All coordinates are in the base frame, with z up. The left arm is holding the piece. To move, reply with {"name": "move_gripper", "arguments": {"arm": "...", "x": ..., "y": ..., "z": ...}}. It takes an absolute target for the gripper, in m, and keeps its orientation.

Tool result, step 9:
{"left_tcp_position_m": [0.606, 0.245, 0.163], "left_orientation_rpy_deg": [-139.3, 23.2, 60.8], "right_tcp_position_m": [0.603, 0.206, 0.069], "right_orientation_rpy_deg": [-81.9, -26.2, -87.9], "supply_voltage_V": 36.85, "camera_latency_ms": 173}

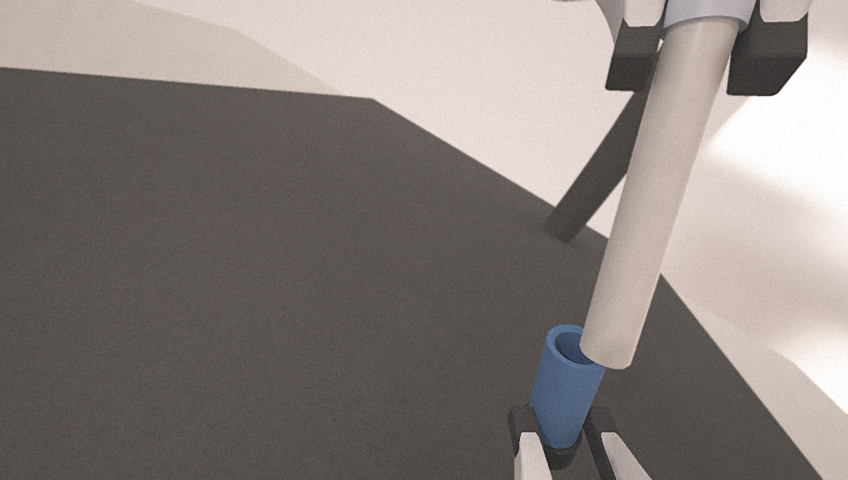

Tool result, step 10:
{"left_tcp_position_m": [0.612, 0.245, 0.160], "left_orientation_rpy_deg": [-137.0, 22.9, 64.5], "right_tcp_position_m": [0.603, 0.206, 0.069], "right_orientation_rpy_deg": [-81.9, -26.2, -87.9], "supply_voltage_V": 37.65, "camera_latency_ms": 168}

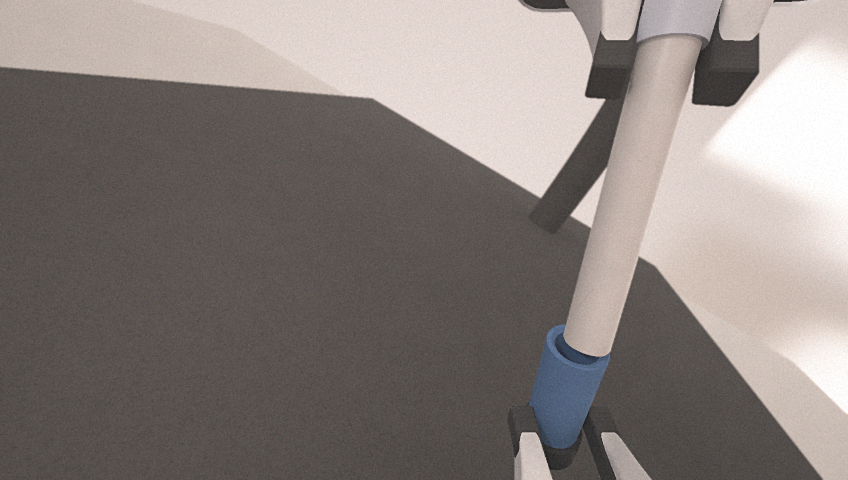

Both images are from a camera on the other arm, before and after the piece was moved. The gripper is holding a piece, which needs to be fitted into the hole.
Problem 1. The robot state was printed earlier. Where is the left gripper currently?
[0.612, 0.245, 0.160]

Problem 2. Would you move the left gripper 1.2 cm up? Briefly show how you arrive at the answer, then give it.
Now at [0.612, 0.245, 0.160]
Move by [0.000, 0.000, 0.012]
x: 0.612 + 0.000 = 0.612
y: 0.245 + 0.000 = 0.245
z: 0.160 + 0.012 = 0.172
Answer: {"name": "move_gripper", "arguments": {"arm": "left", "x": 0.612, "y": 0.245, "z": 0.172}}

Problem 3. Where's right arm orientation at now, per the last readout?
[-81.9, -26.2, -87.9]
